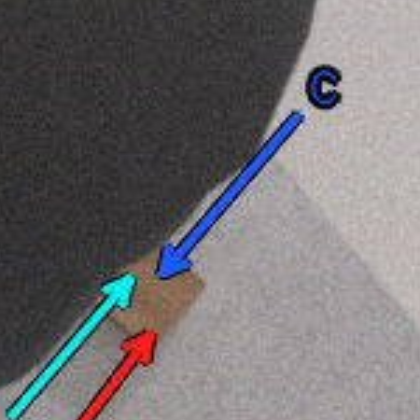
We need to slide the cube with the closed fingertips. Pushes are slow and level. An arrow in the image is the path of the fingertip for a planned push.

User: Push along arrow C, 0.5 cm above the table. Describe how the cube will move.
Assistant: It slides along with almost no turn.
